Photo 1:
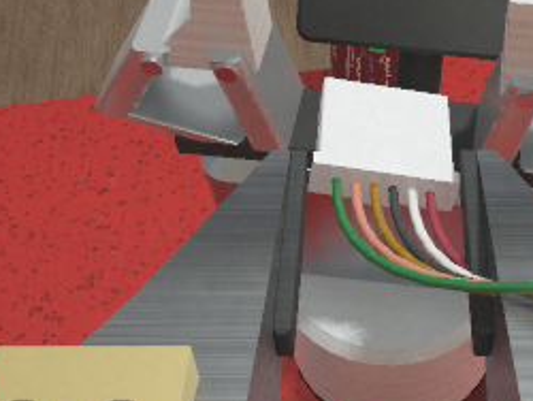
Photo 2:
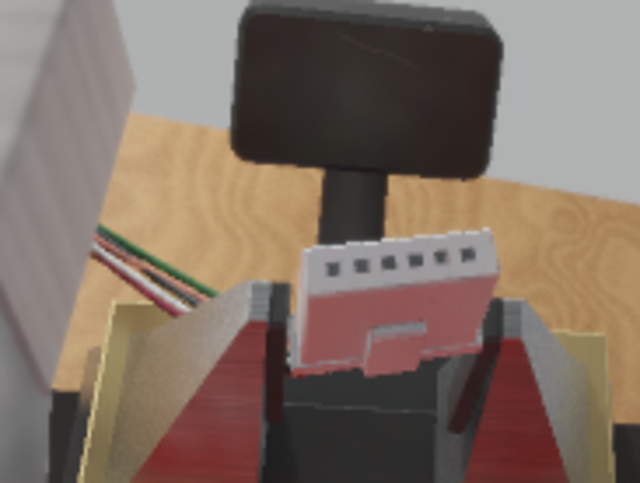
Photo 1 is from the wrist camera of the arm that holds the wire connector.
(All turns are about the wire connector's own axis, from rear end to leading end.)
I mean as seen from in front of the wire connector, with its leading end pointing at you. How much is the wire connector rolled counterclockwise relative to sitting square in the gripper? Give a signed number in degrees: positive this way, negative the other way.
11

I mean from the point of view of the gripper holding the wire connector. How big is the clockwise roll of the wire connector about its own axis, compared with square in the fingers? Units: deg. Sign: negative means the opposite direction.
11

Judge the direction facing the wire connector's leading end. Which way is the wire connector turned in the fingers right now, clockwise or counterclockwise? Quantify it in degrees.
Counterclockwise, 11°
